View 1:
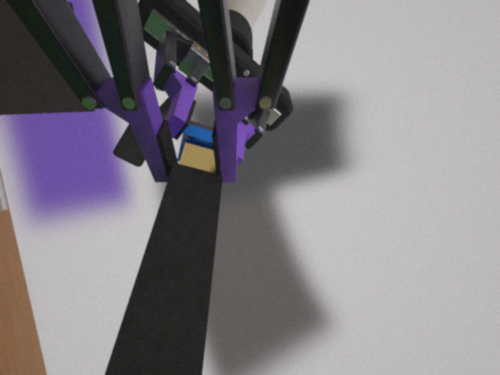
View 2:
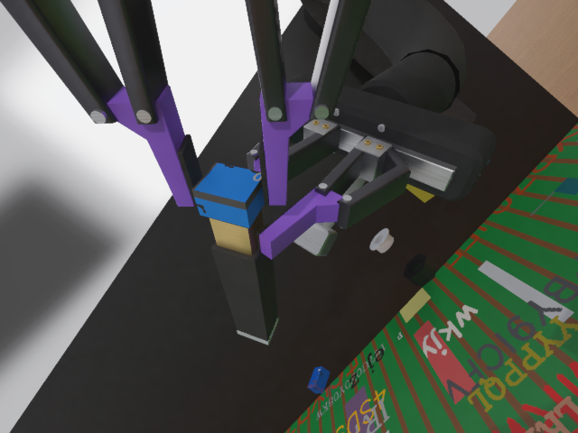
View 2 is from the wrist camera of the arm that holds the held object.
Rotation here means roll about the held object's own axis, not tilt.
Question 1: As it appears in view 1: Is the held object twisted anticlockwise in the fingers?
yes
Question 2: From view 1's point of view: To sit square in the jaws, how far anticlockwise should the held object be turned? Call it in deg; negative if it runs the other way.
-20
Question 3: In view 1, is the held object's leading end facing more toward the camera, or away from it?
toward
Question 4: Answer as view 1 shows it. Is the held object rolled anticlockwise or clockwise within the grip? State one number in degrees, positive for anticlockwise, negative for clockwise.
+20
